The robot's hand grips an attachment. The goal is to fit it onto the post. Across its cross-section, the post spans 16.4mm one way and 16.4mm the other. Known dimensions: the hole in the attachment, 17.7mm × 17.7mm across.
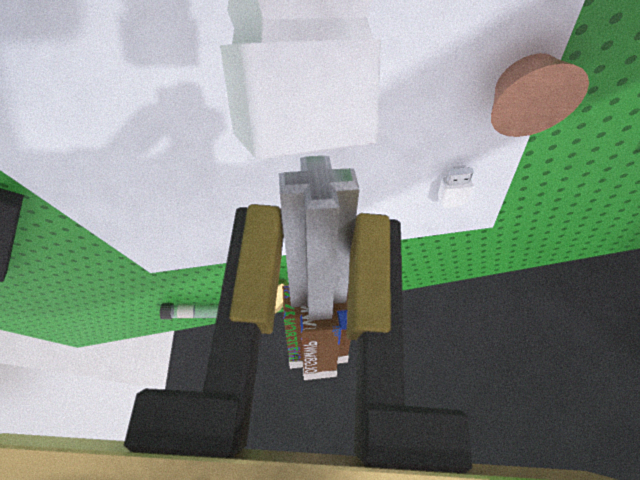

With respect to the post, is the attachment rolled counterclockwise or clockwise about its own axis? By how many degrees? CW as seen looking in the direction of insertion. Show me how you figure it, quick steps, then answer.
Across its leading end, its midline runs from [242, 145] to [353, 131]
Matched to the post, that would run from [241, 141] to [358, 134]
So it's rolled about 16° counterclockwise
Final answer: 16° counterclockwise
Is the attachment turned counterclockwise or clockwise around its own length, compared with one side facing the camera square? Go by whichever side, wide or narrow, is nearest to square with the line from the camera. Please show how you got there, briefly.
Across its leading end, its midline runs from [242, 145] to [353, 131]
Square to the camera, that would run from [241, 141] to [358, 135]
So it's rolled about 18° counterclockwise
Final answer: counterclockwise
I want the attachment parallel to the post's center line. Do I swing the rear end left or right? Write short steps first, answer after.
Leading end at [300, 138]
10 mm back along its center line: [296, 79]
If it were straight, that would be at [298, 86]
The difference has a component of 2.3 px left
At about 5.94 px/mm, that's 2.3 / 5.94 = 0.4 mm
Its rear end leans asin(0.4 / 10) = 2° that way, so its leading end points right
Final answer: right
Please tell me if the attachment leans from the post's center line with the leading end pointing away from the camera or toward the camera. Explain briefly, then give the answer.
If it were straight, the attachment would be seen about 56° from end-on
It's seen about 77° from end-on
Its rear end leans 77 - 56 = 21° away from the camera, so its leading end points toward the camera
Final answer: toward
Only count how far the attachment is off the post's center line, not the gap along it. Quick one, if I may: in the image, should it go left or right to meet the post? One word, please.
right
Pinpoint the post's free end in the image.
[318, 176]
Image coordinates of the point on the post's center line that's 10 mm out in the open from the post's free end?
[318, 134]
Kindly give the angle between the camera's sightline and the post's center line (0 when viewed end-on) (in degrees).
50
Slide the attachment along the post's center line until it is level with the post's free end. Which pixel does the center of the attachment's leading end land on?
[302, 178]
